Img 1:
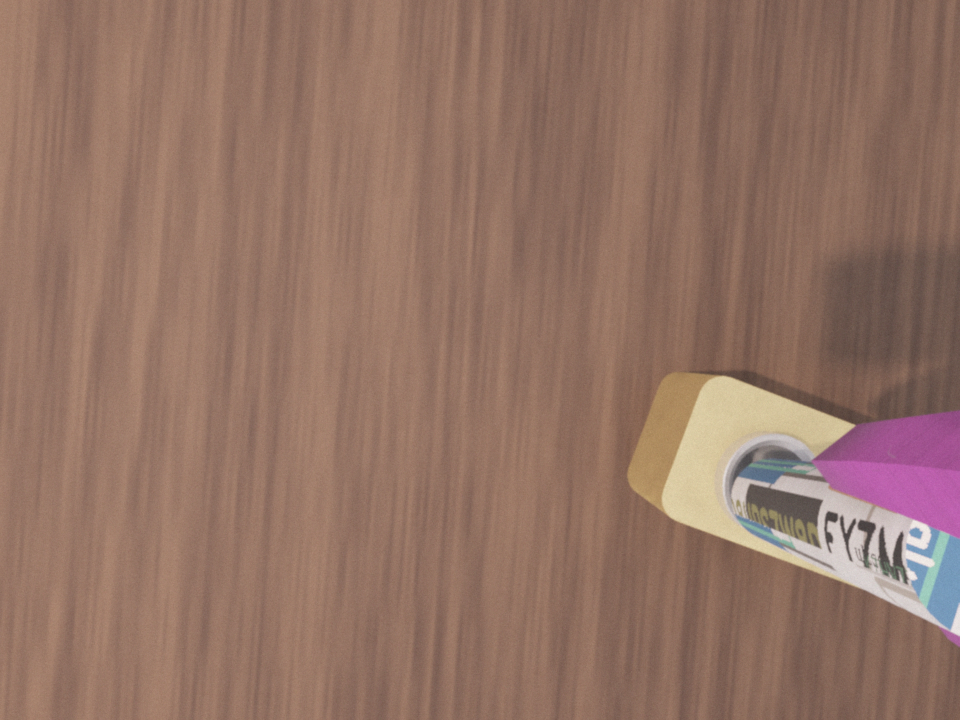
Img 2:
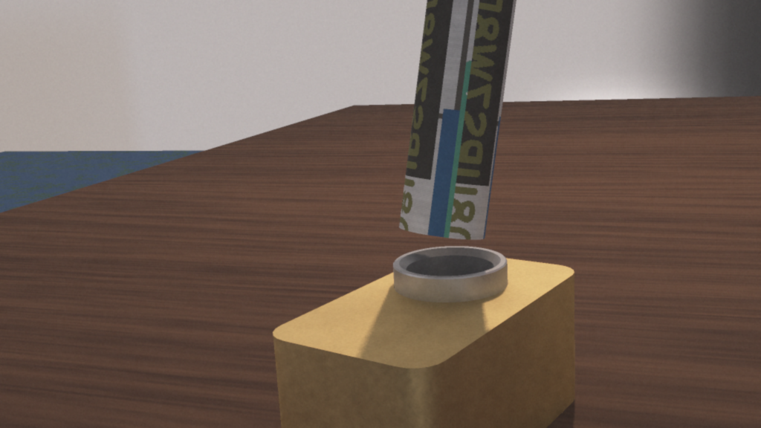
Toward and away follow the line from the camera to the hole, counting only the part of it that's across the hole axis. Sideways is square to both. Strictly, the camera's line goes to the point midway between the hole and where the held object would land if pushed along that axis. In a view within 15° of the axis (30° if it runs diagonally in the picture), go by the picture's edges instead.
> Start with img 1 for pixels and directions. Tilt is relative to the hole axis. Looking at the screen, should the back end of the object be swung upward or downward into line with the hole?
downward
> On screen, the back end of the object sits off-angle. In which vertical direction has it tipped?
Up
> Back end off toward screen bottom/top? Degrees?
Toward screen top, 3°
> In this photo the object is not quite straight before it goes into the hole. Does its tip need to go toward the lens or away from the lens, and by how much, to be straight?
Toward the lens, 12°
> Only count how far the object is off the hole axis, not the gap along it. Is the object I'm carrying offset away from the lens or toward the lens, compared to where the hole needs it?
It's offset toward the lens.
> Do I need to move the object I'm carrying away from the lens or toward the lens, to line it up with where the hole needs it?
I need to move it away from the lens.
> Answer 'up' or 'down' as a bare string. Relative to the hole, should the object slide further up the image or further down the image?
up
